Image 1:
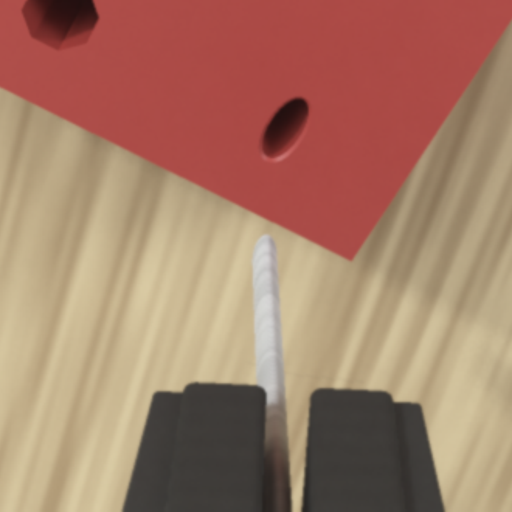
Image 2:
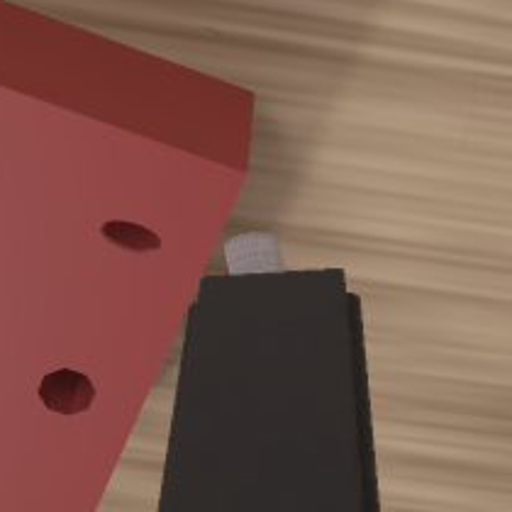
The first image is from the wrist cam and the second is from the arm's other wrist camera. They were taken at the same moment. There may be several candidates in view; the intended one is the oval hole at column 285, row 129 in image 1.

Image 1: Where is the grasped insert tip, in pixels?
(264, 258)
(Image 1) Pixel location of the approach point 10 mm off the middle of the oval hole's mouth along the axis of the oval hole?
(283, 172)
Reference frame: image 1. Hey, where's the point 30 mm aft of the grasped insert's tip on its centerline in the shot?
(275, 485)
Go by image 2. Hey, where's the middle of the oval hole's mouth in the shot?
(132, 237)
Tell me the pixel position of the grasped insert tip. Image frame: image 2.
(250, 242)
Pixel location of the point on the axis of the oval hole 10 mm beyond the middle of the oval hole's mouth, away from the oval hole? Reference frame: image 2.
(119, 284)
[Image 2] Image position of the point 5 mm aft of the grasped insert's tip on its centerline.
(255, 262)
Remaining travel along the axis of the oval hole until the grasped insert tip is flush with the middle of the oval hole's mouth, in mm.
0.8 mm
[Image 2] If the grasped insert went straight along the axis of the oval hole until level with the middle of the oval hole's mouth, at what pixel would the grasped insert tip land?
(250, 238)
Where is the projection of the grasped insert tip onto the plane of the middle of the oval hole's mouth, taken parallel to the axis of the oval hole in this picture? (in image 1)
(264, 254)
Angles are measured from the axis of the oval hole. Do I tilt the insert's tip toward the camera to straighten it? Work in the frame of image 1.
No.
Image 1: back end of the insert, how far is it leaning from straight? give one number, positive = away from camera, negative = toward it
+10°
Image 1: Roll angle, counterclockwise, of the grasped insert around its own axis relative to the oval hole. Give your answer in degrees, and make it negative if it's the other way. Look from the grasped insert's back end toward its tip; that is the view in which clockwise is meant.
26
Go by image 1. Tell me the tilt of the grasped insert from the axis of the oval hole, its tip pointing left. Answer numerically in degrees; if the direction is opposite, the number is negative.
4
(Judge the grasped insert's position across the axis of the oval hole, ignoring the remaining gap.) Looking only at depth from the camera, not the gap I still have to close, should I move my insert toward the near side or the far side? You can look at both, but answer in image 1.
Toward the near side.
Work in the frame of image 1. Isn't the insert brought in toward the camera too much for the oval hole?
No
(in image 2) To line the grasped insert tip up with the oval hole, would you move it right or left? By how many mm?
left, 16.0 mm
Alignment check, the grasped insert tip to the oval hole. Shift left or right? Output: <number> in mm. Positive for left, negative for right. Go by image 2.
16.0
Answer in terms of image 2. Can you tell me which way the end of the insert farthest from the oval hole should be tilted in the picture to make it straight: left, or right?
Left
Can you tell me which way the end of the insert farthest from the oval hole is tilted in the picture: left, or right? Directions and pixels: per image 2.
Right
